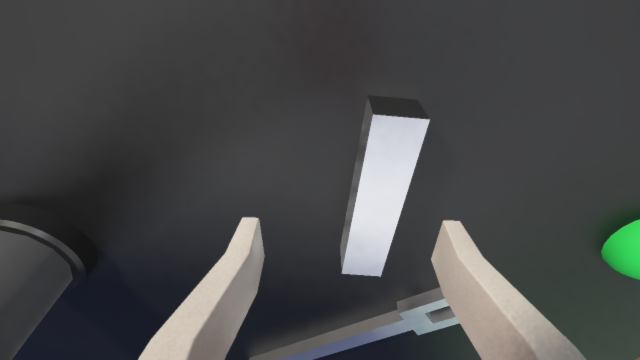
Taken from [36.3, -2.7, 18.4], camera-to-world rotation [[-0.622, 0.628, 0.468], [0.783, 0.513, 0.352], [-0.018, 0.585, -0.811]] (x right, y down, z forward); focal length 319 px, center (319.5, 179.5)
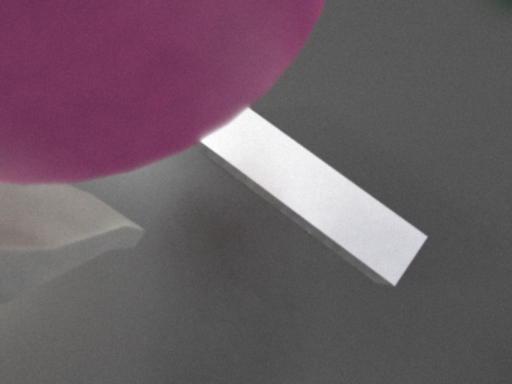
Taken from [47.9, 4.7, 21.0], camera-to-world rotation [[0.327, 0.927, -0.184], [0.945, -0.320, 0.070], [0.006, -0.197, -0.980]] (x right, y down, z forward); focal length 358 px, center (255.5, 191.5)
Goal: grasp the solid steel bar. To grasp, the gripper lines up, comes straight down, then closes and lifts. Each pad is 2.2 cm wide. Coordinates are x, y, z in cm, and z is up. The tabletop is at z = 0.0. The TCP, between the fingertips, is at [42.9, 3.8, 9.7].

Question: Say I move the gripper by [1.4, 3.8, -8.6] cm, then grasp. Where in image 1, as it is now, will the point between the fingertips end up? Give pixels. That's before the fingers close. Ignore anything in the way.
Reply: [370, 182]

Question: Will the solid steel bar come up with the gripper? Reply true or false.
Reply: true
